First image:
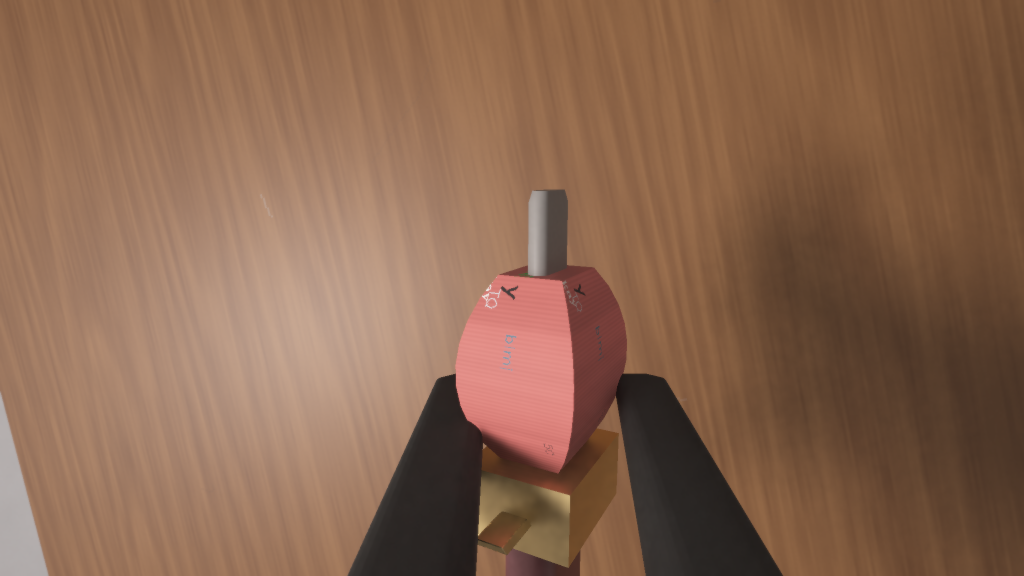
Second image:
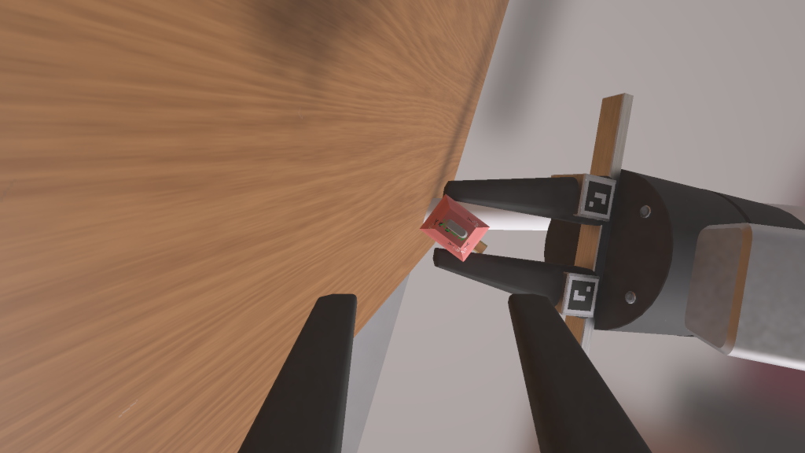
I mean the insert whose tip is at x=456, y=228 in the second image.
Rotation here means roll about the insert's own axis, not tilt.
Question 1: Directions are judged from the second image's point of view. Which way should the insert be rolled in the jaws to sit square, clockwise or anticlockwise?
Anticlockwise
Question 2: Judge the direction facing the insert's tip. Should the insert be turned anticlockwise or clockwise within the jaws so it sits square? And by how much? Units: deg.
28° anticlockwise
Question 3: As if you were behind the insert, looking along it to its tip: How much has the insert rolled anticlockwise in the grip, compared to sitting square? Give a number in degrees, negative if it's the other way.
28
